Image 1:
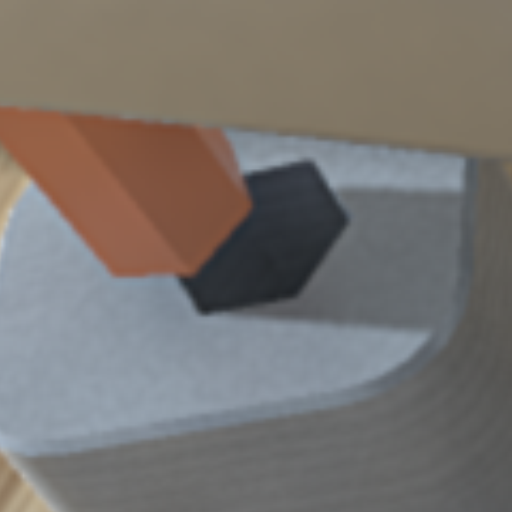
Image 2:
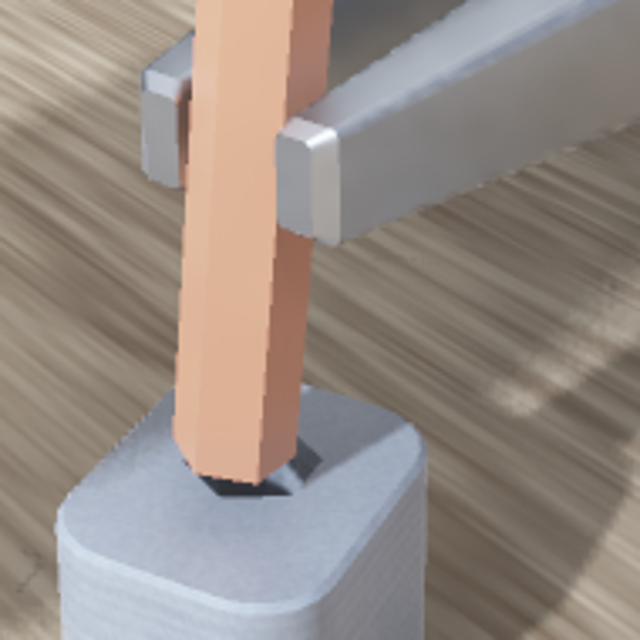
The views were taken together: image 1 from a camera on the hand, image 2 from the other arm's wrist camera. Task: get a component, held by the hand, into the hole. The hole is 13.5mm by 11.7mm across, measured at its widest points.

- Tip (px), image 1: [172, 210]
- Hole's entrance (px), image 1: [256, 236]
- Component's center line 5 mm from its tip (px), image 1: [138, 165]
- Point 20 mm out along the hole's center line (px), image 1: [120, 30]
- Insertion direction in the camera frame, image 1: [0.48, 0.53, 0.70]
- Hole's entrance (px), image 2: [252, 460]
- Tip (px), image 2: [233, 446]
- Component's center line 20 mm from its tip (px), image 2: [246, 267]
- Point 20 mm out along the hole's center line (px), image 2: [250, 281]
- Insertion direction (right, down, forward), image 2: [0.06, 0.93, 0.37]
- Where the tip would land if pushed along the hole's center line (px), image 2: [234, 482]
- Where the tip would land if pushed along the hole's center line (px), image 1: [200, 249]
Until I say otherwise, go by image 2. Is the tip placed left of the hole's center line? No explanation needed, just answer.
Yes
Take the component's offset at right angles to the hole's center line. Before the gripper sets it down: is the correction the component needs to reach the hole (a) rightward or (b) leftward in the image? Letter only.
a
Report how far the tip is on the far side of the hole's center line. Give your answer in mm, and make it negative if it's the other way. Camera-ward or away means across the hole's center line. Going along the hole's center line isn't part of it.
-3.7
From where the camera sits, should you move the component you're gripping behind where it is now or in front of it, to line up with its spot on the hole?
Behind
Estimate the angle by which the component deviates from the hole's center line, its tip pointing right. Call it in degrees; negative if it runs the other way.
-4.0
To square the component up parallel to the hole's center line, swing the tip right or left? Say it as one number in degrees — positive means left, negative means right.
-4.0
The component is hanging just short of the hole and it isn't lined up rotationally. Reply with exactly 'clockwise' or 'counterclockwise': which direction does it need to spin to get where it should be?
counterclockwise
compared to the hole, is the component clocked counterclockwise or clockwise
clockwise
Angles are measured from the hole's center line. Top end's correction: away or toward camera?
away
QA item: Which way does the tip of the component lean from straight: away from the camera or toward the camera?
The tip leans 2.0° away from the camera.
